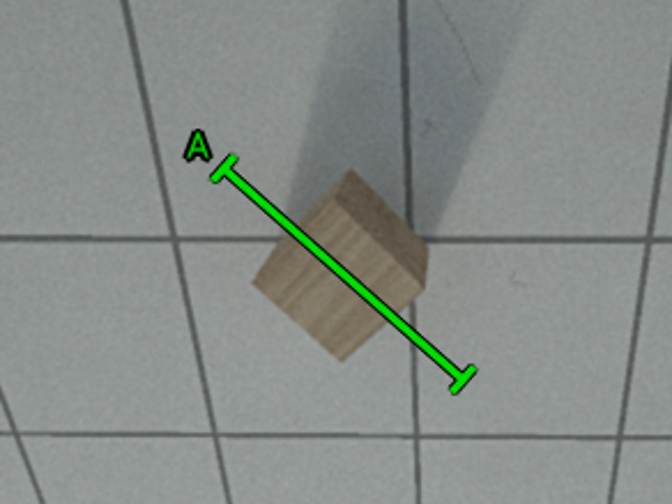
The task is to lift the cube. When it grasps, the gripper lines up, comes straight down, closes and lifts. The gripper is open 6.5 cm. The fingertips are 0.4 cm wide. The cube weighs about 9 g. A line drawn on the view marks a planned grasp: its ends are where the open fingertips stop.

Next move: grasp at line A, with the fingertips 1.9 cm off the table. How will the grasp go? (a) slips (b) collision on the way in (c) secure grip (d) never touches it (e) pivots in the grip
c
